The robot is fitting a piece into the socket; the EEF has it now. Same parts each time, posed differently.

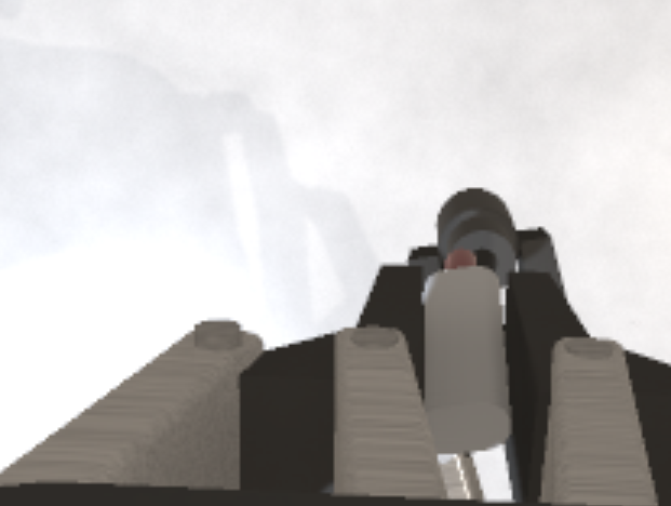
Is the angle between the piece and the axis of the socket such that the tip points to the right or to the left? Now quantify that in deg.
Right, 4 deg

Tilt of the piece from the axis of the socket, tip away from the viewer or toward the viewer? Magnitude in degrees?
Toward, 10 deg
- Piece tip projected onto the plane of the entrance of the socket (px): (458, 243)

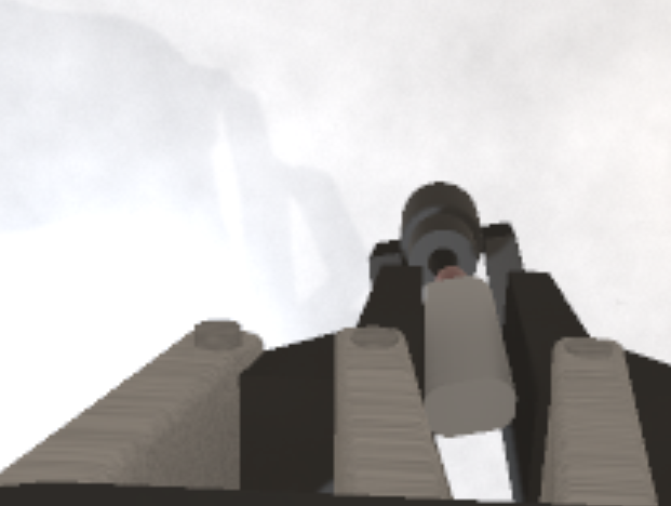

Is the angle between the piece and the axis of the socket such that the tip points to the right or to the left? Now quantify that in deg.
Left, 1 deg

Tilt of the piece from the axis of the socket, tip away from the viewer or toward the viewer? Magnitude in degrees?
Toward, 1 deg
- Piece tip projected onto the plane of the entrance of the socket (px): (450, 265)
